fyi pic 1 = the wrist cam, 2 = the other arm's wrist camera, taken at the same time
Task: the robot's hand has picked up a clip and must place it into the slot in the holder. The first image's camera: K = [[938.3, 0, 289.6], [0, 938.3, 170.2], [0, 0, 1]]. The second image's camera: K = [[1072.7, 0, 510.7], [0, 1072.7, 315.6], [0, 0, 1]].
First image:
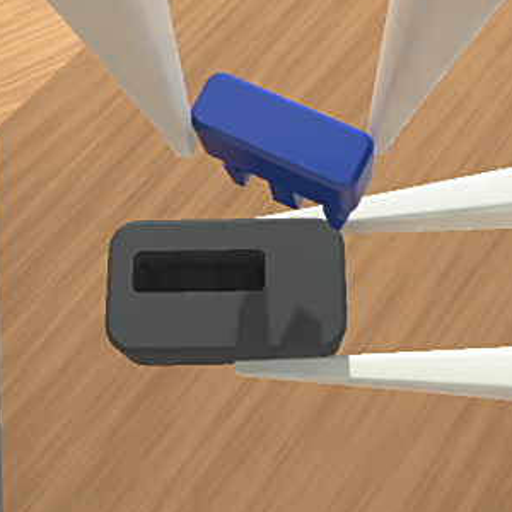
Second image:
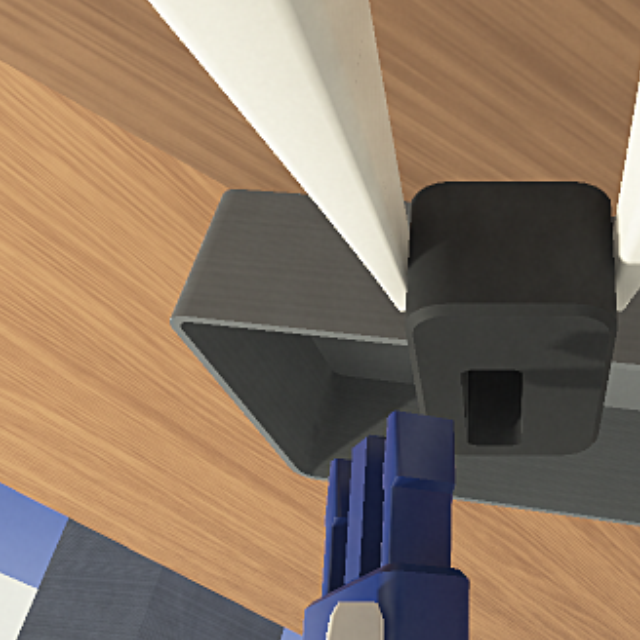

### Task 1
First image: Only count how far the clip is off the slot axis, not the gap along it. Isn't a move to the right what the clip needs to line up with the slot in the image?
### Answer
No
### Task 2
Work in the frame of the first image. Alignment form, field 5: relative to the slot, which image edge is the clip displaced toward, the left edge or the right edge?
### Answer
Right edge
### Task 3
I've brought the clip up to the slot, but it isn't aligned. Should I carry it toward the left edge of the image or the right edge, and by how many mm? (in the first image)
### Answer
The left edge, 18.2 mm
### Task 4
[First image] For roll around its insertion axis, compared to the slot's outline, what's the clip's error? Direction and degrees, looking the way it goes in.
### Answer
Clockwise 27°
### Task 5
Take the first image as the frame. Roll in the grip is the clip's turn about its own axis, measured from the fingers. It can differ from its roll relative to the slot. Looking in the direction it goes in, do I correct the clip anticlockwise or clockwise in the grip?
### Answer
anticlockwise
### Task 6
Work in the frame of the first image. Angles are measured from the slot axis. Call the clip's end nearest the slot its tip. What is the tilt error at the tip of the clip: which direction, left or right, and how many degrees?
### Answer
Right, 5°
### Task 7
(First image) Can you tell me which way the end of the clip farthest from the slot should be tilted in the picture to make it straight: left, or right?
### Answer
Right
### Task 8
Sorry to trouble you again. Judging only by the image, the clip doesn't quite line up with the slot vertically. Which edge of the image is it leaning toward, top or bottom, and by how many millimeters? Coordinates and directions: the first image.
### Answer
Top, 12.4 mm
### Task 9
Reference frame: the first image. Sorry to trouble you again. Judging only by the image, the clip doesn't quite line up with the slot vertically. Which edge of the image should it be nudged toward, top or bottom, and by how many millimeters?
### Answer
Bottom, 12.4 mm
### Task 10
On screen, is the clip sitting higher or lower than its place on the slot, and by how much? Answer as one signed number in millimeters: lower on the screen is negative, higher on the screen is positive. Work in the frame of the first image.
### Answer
+12.4 mm
